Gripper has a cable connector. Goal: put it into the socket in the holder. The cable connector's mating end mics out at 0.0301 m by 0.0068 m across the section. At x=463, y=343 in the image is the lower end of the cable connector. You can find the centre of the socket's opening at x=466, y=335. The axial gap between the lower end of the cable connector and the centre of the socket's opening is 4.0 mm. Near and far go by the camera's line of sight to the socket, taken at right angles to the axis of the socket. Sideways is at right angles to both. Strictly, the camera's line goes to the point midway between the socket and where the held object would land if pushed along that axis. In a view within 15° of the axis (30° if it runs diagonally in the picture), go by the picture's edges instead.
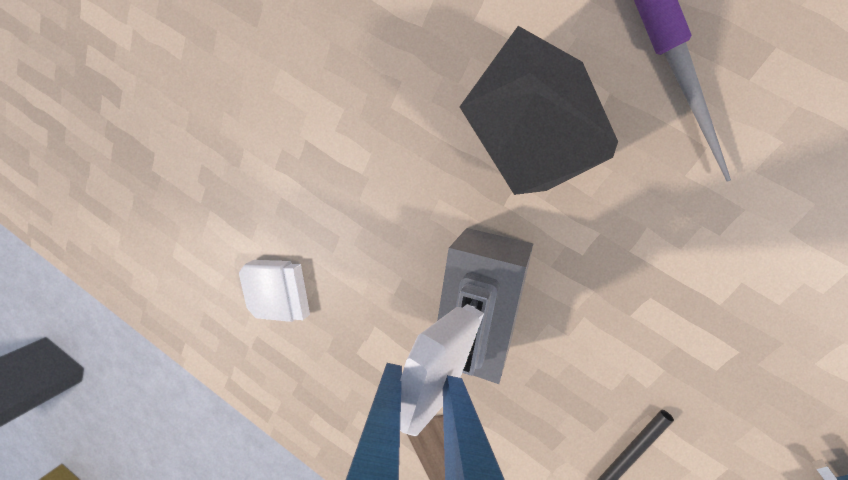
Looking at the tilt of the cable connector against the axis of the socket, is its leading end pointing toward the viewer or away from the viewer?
Away
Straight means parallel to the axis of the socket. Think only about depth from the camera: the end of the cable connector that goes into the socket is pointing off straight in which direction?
Away from the camera
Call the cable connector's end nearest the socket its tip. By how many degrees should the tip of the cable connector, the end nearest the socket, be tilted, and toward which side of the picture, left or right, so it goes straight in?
12° to the left
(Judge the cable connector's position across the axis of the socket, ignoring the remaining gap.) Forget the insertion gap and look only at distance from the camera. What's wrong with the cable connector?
Too far from the camera.
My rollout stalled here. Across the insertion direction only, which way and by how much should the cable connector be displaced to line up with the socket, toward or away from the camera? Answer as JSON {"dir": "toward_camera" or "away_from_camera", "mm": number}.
{"dir": "toward_camera", "mm": 1.1}
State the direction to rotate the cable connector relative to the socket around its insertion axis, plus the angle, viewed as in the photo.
counterclockwise, 7°
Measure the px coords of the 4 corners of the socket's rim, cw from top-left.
x=463, y=295, x=483, y=301, x=469, y=372, x=450, y=366
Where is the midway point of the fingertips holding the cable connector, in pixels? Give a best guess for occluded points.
x=422, y=375
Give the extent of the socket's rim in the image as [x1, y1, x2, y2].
[450, 295, 483, 372]
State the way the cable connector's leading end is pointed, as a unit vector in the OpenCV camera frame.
[0.49, -0.15, 0.86]
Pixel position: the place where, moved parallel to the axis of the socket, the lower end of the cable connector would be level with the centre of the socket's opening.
x=465, y=337
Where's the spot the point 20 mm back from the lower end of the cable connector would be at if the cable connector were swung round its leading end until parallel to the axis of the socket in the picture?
x=447, y=377
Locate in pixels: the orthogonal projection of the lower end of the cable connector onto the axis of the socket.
x=463, y=341
